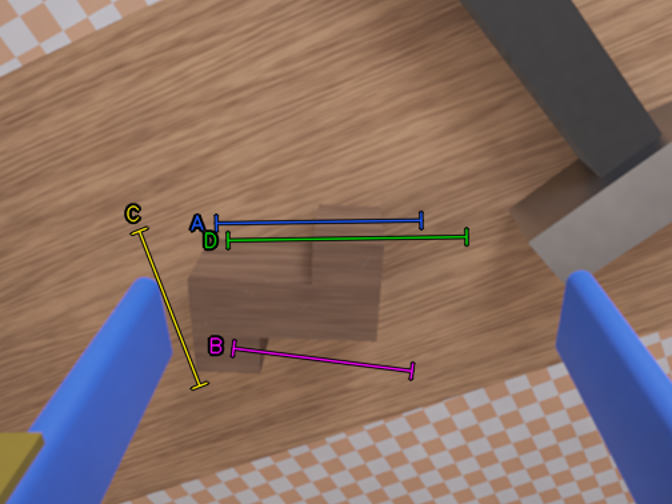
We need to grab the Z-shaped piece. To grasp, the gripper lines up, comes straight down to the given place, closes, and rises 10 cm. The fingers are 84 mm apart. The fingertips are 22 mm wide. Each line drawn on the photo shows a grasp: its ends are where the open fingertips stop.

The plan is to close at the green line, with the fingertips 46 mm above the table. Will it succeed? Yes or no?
No
